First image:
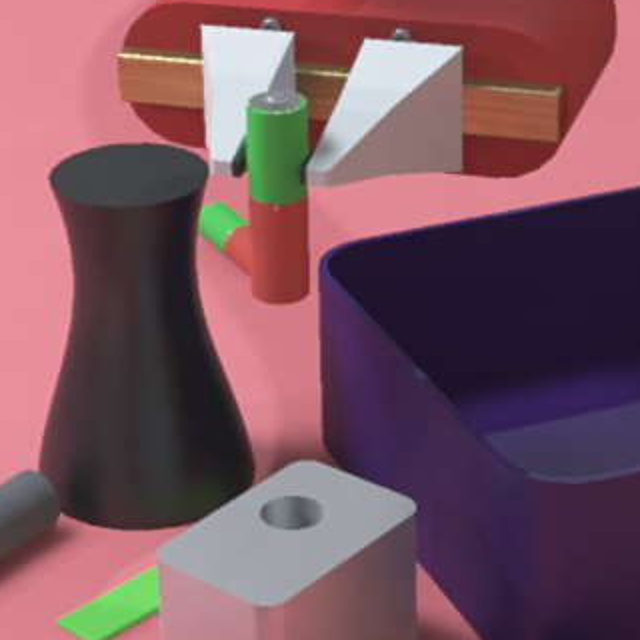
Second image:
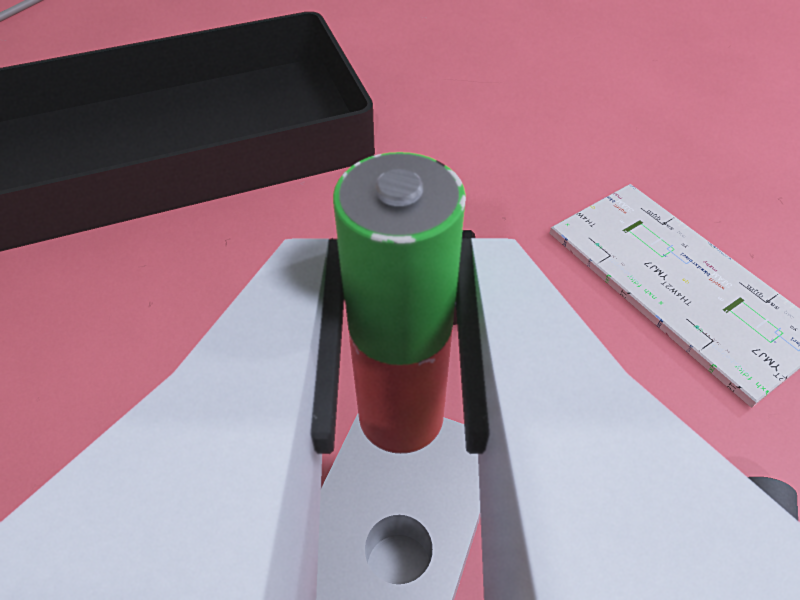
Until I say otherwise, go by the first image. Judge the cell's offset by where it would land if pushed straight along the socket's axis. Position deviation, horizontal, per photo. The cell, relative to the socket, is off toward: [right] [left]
Left
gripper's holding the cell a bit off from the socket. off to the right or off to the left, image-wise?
to the left
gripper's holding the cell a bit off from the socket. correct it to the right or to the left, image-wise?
to the right
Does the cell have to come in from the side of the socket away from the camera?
No
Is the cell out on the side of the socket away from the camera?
No
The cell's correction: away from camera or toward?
Away from the camera.
